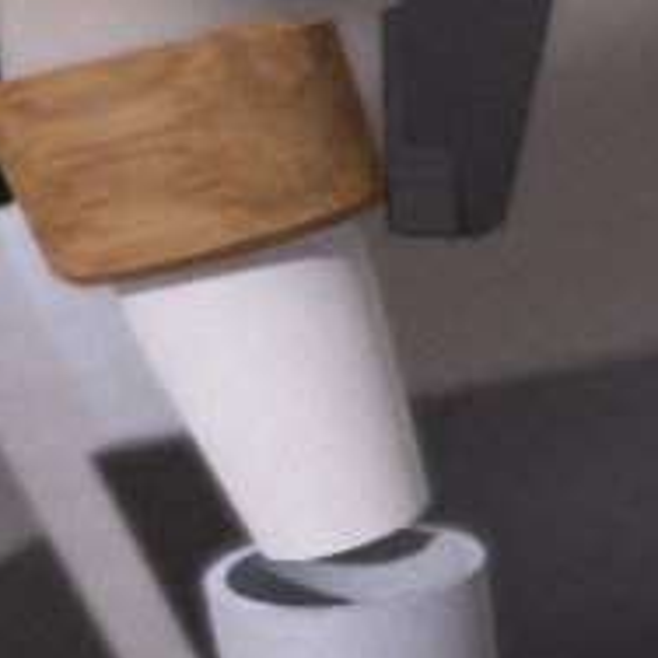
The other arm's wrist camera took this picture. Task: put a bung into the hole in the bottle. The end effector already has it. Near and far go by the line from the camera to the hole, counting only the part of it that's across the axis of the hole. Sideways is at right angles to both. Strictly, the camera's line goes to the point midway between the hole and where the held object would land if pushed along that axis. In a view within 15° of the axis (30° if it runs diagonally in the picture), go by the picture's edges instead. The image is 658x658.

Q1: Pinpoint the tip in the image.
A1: [346, 523]
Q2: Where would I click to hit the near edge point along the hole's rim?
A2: [354, 604]
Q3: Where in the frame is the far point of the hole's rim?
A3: [342, 529]
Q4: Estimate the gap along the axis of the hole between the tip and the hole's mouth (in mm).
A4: 1.7 mm
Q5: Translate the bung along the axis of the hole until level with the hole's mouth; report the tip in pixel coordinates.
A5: [349, 542]
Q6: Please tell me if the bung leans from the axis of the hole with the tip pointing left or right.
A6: right
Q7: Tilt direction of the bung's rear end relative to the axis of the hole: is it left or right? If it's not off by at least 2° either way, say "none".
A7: left
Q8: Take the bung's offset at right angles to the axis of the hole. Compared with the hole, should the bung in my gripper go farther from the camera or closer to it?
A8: It should go closer to the camera.
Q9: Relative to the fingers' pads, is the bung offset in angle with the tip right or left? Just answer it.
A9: right
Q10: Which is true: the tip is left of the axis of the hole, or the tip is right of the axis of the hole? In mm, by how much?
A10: right, 0.4 mm
